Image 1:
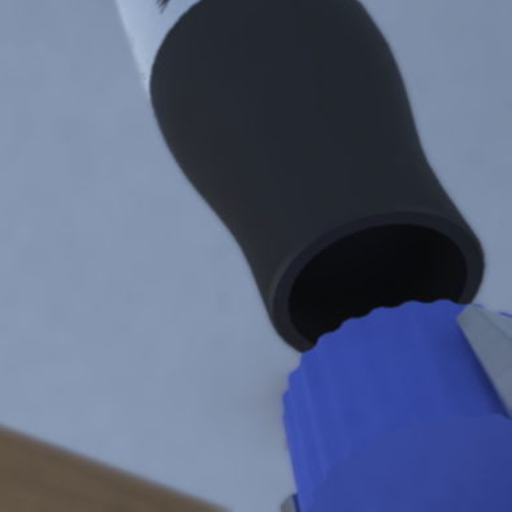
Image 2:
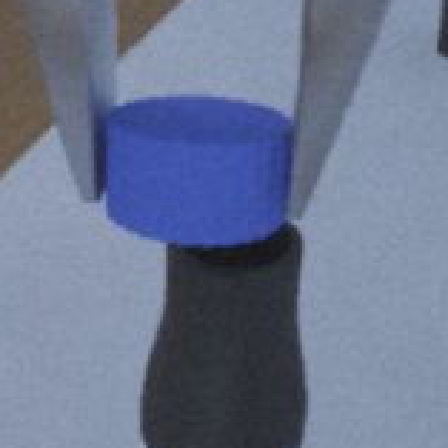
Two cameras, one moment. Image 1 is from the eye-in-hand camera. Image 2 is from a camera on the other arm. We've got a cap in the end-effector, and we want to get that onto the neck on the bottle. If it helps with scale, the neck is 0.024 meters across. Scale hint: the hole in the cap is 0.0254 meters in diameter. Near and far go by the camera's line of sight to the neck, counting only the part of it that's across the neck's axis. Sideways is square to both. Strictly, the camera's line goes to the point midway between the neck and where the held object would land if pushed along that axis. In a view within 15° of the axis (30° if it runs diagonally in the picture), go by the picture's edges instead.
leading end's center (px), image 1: [419, 403]
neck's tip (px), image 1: [376, 291]
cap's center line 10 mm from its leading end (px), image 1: [446, 478]
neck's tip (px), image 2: [235, 236]
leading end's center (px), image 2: [195, 209]
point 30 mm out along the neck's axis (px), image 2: [244, 73]
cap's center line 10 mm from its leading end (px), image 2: [198, 149]
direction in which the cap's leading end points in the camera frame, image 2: [-0.04, 0.94, 0.33]
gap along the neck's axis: 8.7 mm
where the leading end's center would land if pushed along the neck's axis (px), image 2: [194, 254]
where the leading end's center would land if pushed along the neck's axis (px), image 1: [389, 343]
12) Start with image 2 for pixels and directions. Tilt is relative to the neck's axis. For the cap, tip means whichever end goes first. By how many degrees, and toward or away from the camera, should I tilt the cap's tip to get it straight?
9 degrees, away from the camera.
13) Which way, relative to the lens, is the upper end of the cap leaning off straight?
Away from the lens
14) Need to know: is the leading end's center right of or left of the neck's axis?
left
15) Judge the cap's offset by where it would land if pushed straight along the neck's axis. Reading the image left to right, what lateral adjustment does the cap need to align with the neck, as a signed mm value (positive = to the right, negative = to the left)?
+6.8 mm
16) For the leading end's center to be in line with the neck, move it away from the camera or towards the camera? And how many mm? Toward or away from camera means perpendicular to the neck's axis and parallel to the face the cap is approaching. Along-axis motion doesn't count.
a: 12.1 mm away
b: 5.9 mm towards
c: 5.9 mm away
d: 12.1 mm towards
c
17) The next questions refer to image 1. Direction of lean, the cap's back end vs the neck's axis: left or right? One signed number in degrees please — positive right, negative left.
-6
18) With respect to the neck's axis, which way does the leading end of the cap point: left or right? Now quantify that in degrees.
6 degrees right
